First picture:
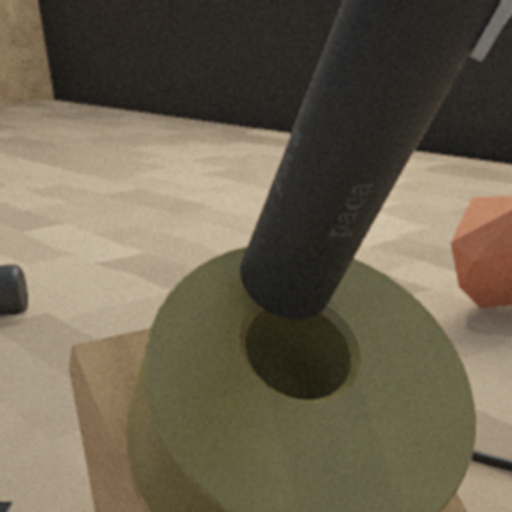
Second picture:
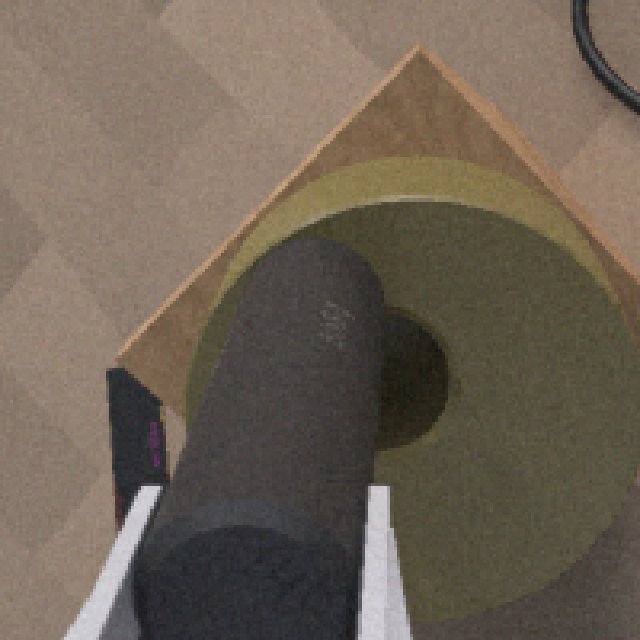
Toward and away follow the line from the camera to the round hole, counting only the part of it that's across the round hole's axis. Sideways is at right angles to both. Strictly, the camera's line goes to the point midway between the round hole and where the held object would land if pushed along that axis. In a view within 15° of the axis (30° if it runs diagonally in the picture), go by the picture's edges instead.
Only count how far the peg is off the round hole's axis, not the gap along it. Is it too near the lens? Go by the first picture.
No
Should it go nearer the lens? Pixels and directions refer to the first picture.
Yes
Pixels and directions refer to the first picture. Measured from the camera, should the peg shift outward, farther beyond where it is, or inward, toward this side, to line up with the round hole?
Inward
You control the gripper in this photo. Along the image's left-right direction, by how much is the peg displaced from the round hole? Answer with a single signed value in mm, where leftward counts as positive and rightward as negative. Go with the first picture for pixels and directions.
+11.5 mm
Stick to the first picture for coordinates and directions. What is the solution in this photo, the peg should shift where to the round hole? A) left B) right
B
